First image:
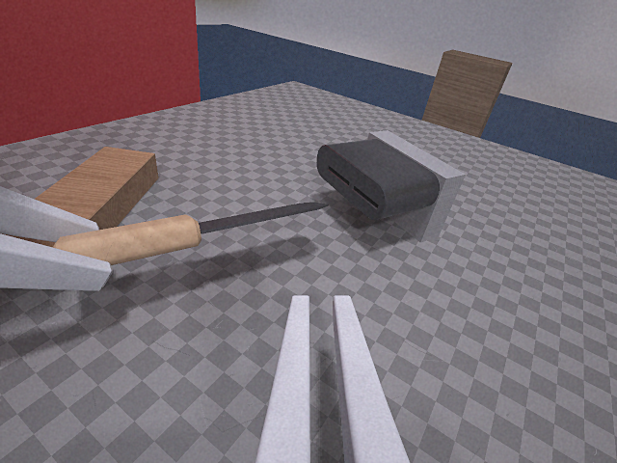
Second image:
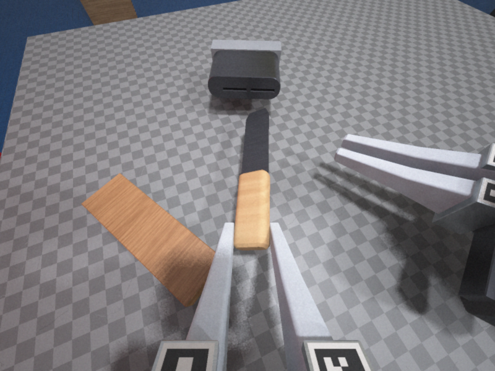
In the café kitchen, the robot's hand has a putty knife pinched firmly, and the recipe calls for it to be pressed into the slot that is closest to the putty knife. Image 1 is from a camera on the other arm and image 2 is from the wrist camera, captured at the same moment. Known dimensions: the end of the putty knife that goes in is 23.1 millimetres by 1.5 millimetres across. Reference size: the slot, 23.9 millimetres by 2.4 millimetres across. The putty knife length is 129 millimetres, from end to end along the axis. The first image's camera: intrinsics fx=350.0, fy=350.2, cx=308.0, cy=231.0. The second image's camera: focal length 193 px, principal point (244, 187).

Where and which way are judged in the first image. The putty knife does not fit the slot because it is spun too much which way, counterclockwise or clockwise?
counterclockwise

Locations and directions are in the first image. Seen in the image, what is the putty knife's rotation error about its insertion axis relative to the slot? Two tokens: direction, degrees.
anticlockwise 26

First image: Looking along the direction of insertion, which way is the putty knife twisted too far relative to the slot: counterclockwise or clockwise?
counterclockwise

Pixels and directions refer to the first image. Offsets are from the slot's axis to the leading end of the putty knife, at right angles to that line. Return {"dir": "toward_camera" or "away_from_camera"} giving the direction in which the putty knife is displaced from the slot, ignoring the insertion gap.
{"dir": "away_from_camera"}

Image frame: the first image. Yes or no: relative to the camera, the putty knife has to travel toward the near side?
Yes

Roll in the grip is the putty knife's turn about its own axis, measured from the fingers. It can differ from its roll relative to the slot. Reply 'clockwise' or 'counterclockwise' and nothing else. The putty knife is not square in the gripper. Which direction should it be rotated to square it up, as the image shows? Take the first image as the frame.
clockwise

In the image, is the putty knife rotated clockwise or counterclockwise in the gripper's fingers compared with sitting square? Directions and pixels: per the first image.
counterclockwise

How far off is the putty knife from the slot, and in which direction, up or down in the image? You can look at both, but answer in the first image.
1.7 mm up
